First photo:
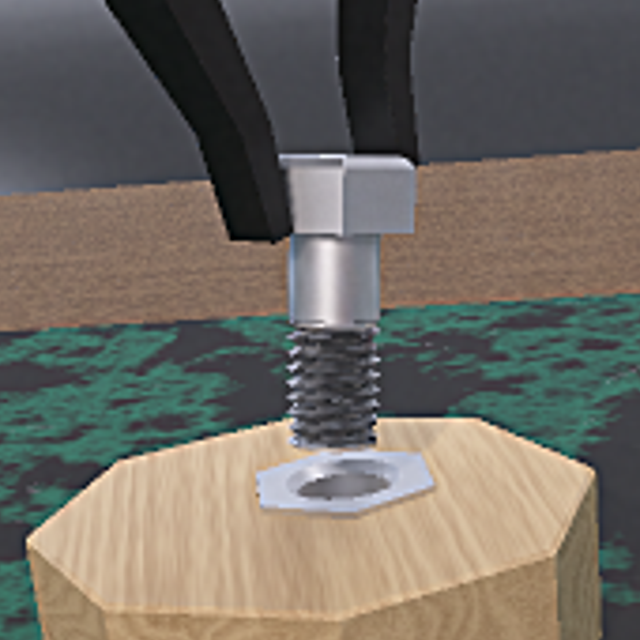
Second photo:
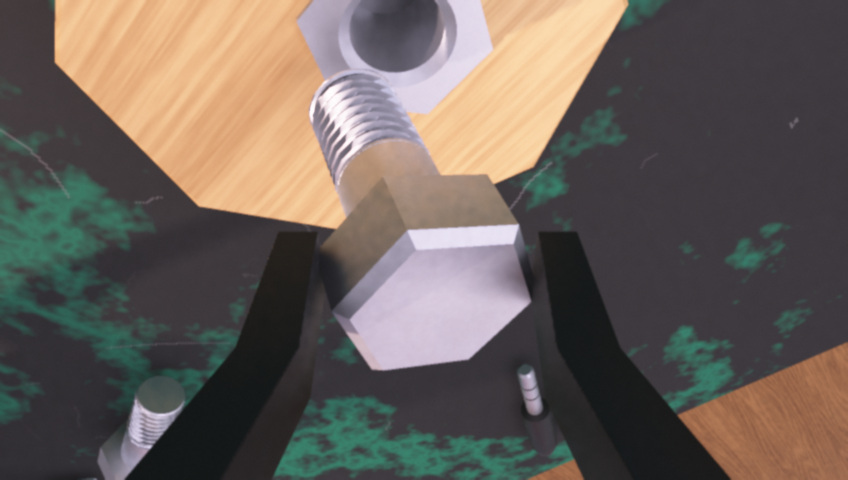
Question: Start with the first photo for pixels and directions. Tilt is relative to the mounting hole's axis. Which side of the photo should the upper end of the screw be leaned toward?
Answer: The left.

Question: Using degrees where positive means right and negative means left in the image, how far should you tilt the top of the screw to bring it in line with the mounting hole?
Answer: -6°

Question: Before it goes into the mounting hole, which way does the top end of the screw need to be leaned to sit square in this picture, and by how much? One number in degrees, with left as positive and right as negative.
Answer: 6°

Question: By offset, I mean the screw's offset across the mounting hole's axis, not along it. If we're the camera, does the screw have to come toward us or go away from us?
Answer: away from us

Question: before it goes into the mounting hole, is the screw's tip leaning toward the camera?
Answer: yes

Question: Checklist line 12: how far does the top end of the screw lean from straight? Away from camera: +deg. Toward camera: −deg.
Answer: 8°

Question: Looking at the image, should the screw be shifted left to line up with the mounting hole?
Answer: No

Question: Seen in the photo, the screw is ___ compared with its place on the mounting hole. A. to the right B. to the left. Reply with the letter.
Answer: B
